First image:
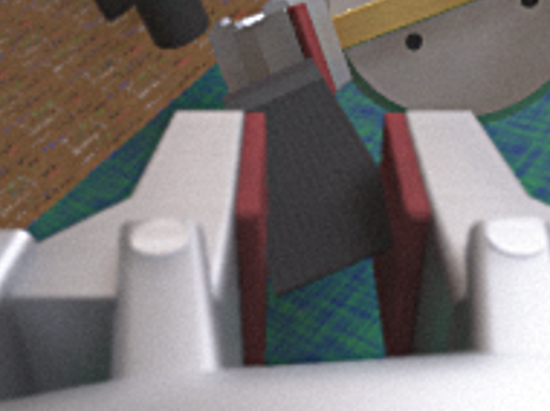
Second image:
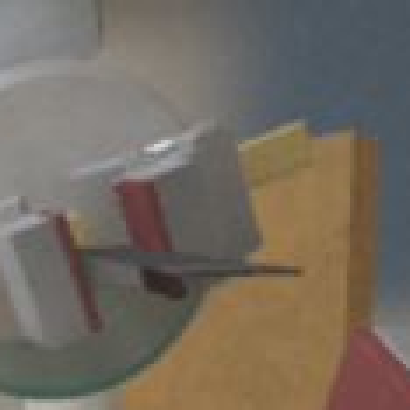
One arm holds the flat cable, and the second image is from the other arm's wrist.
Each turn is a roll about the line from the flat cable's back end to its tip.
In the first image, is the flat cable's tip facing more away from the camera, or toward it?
Away

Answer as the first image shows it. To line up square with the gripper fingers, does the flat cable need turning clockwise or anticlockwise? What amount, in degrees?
Clockwise, 21 deg

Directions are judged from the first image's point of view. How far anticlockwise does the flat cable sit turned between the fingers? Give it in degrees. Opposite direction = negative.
21

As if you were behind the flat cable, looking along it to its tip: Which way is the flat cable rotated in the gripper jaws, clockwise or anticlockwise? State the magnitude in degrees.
Anticlockwise, 21 deg
